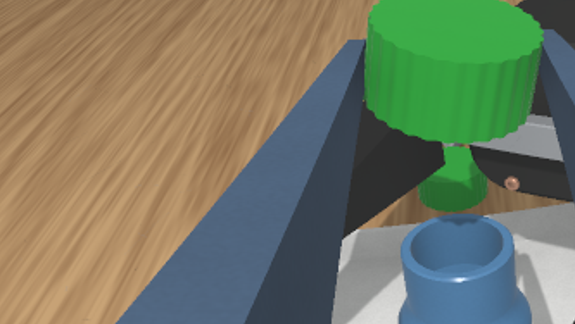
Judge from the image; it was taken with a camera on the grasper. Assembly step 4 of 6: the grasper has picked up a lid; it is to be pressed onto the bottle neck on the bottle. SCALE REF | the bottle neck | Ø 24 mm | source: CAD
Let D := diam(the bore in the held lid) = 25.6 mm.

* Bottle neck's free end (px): (456, 244)
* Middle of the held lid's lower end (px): (446, 97)
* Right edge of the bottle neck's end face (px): (511, 238)
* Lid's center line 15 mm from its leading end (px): (456, 24)
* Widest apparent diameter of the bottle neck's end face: 109 px
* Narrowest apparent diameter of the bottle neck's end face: 64 px
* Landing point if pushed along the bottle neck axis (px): (461, 251)
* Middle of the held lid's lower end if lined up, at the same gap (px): (441, 91)
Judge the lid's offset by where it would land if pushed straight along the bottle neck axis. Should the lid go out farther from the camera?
Yes
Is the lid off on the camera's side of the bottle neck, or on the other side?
the camera's side
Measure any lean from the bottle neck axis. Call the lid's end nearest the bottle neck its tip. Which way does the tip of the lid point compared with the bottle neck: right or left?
Left
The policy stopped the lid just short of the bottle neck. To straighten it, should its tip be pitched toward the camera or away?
Its tip should be pitched toward the camera.
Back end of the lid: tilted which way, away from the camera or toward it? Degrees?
Toward the camera, 4°
